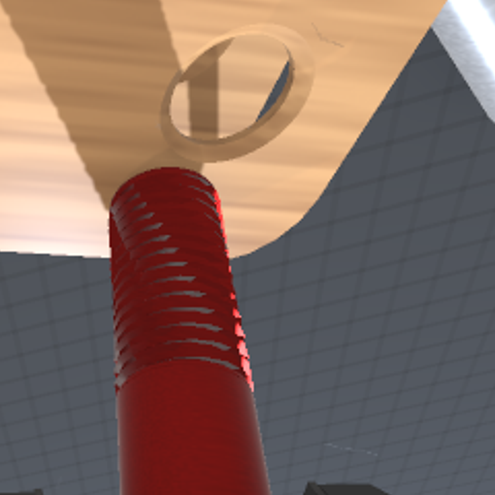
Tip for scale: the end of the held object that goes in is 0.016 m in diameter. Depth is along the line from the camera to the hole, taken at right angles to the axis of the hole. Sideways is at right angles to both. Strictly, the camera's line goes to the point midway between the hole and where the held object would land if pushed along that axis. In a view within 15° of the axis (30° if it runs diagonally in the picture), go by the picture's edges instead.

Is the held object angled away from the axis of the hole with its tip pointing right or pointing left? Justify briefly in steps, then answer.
Tip at [162, 205]
30 mm back along its center line: [179, 363]
If it were straight, that would be at [245, 349]
The difference has a component of 61.6 px left
At about 8.45 px/mm, that's 61.6 / 8.45 = 7.3 mm
Its tail end leans asin(7.3 / 30) = 14° that way, so its tip points right
So: Right

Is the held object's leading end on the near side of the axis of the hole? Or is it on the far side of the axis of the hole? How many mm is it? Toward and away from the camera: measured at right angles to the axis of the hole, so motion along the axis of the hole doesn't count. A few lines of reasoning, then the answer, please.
Tip at [162, 205], hole at [236, 98]
Gap along the axis ≈ 2.0 mm
Pushed straight in, it lands at [157, 197]
Its miss has a component of 40.6 px to the far side
Scale that way ≈ 5.18 px/mm
Offset = 40.6 / 5.18 = 7.8 mm
So: Far side, 7.8 mm
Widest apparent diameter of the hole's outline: 139 px
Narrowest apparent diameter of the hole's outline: 94 px
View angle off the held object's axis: 42°
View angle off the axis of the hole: 40°
